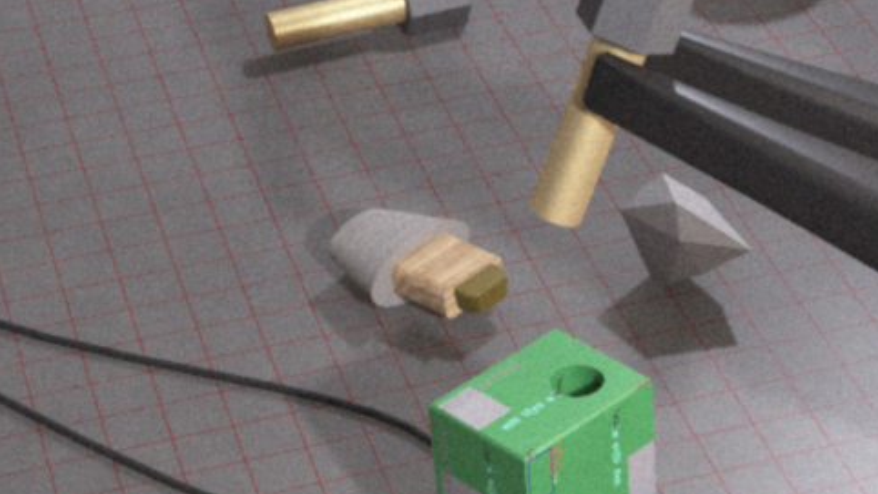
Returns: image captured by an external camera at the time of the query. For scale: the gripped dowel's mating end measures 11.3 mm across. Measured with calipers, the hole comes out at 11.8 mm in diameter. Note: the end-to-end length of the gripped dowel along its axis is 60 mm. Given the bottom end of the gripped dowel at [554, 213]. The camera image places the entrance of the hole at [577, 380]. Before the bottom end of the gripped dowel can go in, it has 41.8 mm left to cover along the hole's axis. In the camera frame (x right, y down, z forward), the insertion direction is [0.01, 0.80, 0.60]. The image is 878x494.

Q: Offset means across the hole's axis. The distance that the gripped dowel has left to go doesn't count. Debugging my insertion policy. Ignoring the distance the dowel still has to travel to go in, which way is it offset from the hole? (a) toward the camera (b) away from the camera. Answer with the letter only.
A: b
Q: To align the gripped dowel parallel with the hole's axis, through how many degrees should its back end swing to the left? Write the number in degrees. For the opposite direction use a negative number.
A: 23
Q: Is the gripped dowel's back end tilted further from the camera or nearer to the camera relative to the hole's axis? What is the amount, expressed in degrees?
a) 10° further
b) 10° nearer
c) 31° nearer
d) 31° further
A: a
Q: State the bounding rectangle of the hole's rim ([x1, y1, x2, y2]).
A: [550, 364, 604, 397]
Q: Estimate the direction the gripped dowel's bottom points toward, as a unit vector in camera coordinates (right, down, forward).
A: [-0.36, 0.84, 0.41]
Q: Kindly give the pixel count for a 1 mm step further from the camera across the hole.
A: 2.7
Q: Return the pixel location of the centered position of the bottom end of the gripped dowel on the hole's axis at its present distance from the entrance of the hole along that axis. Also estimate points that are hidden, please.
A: [568, 215]
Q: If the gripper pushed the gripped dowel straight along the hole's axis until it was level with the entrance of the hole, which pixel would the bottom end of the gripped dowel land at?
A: [564, 378]
